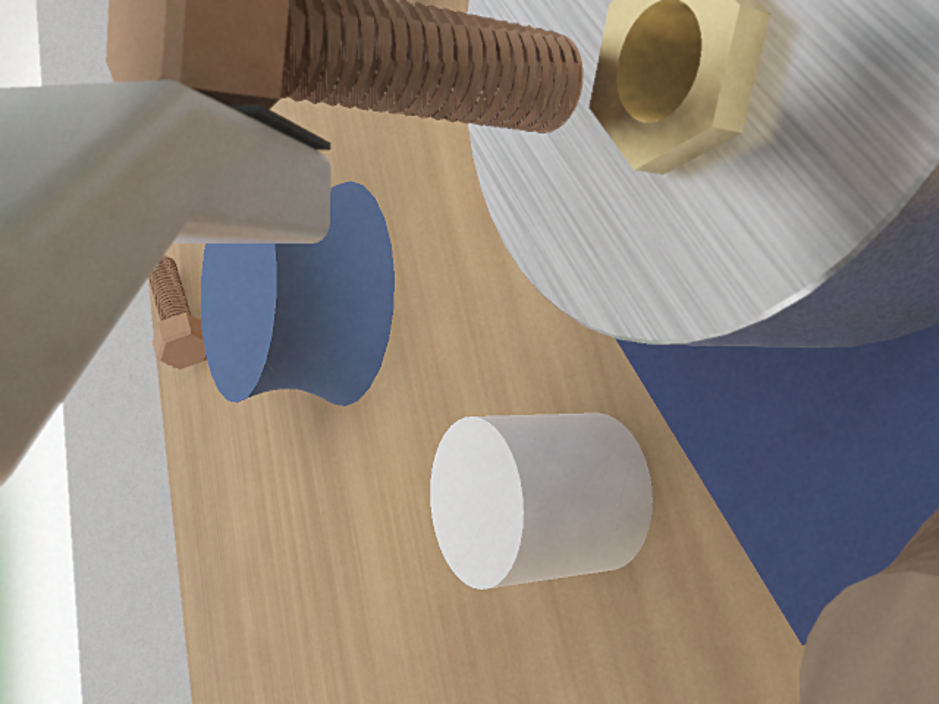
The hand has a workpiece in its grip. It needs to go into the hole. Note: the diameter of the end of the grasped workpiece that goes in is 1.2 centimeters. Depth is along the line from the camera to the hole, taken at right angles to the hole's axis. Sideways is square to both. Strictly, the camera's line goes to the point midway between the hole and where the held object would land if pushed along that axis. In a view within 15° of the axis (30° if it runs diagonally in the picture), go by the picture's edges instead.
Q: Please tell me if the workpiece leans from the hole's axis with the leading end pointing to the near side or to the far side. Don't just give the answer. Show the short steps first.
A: If it were straight, the workpiece would be seen about 54° from end-on
It's seen about 50° from end-on
Its back end leans 54 - 50 = 4° to the near side, so its leading end points to the far side
Final answer: Far side
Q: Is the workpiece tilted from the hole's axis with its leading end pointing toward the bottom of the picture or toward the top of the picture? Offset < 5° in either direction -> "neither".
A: neither
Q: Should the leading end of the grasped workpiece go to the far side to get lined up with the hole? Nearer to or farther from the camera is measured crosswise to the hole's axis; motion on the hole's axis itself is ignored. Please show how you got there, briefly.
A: Leading end at (552, 83), hole at (657, 61)
Gap along the axis ≈ 2.8 mm
Pushed straight in, it lands at (570, 87)
Its miss has a component of 77.9 px to the far side
Scale that way ≈ 5.46 px/mm
Offset = 77.9 / 5.46 = 14.3 mm
Final answer: No
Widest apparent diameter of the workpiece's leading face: 99 px
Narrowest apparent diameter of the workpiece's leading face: 62 px
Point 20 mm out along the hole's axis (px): (506, 25)
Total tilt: 5°
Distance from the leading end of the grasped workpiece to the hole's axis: 15.1 mm
